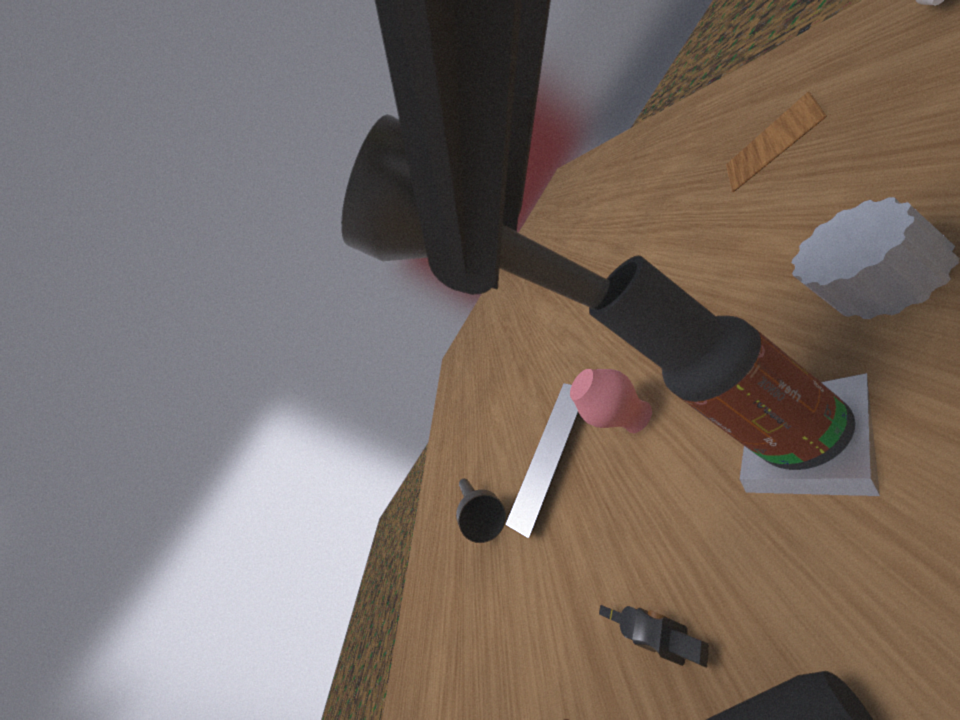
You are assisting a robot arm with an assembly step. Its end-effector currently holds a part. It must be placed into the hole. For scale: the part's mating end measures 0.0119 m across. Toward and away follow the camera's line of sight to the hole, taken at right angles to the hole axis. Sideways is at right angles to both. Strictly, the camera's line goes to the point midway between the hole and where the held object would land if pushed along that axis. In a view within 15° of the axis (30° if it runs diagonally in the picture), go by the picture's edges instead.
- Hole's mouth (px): (614, 286)
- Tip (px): (599, 294)
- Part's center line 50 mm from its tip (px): (446, 221)
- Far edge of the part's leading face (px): (595, 290)
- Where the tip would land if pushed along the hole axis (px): (603, 297)
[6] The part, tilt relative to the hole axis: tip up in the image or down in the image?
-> Up
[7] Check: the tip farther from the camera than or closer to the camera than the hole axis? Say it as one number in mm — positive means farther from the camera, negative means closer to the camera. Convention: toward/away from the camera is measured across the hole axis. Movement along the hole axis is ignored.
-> 0.9
